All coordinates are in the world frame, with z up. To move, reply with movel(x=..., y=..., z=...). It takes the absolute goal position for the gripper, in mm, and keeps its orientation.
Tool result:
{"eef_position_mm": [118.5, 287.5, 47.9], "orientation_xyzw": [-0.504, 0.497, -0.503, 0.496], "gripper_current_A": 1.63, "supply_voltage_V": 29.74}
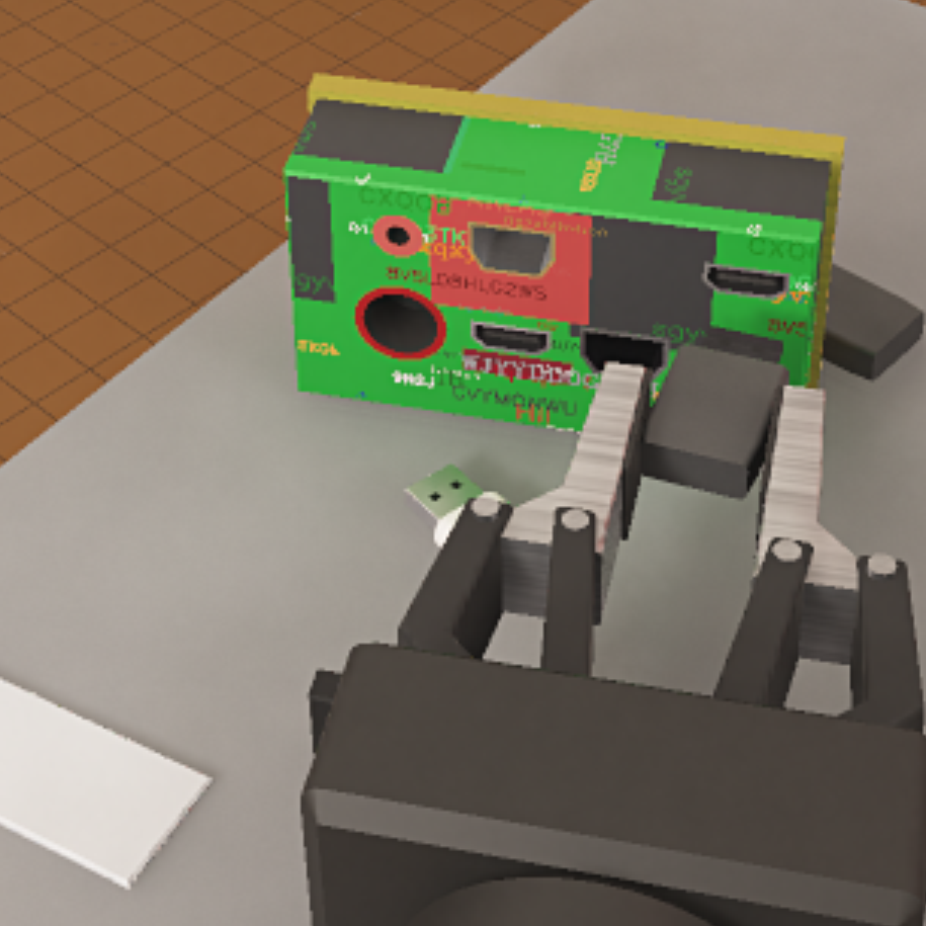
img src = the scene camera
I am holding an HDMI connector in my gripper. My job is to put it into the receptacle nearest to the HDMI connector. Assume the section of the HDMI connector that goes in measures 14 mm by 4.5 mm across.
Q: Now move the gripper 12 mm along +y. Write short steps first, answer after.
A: Now at [118.5, 287.5, 47.9]
Move by [0.0, 12.0, 0.0]
x: 118.5 + 0.0 = 118.5
y: 287.5 + 12.0 = 299.5
z: 47.9 + 0.0 = 47.9
Answer: movel(x=118.5, y=299.5, z=47.9)
